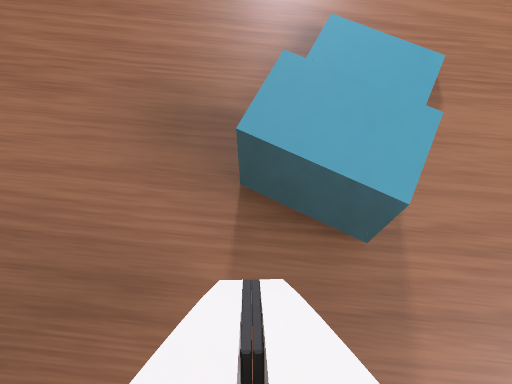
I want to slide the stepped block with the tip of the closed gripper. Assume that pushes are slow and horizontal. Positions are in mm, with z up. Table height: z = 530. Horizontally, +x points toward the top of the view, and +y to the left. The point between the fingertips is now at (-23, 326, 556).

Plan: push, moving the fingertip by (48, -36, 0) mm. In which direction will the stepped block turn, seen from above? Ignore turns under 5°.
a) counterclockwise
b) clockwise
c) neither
a

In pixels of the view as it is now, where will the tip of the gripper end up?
(357, 160)

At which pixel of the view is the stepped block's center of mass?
(338, 132)

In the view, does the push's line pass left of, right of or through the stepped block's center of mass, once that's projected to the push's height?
Right of it

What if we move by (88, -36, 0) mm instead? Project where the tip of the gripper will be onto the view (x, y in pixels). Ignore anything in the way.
(347, 66)

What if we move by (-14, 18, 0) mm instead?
(187, 358)
